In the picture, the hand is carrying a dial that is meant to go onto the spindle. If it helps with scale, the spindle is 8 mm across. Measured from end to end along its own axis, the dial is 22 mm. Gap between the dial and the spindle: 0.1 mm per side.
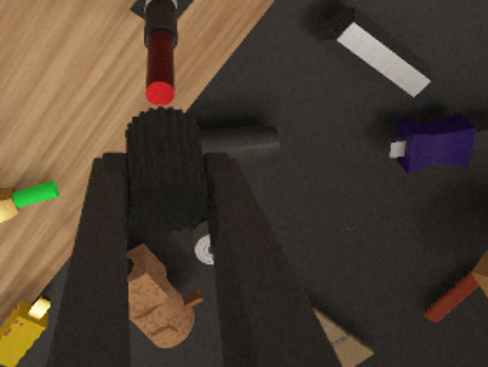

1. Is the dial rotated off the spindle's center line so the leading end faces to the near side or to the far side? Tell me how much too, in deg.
9° to the near side
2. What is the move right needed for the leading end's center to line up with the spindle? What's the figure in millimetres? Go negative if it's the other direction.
-0.6
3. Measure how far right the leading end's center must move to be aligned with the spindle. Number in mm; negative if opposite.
-0.6
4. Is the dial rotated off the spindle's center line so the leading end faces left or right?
left
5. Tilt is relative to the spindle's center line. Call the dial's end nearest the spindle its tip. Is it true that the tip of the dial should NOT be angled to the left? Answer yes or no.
yes
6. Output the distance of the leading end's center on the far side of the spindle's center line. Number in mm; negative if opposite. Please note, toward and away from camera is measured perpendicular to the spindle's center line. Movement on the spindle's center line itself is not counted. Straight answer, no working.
-5.6
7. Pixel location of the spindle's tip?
(159, 93)
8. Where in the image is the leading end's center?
(161, 132)
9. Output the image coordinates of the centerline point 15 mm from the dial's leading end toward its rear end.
(166, 182)
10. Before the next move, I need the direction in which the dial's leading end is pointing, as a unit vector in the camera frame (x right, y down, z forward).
[0.00, -0.70, 0.71]
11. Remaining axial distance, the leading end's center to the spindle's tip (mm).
24.1 mm
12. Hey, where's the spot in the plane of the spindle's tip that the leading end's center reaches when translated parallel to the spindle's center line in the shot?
(162, 76)
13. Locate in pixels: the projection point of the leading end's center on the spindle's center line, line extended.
(159, 150)
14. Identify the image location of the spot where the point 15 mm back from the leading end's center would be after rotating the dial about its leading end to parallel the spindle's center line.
(161, 175)
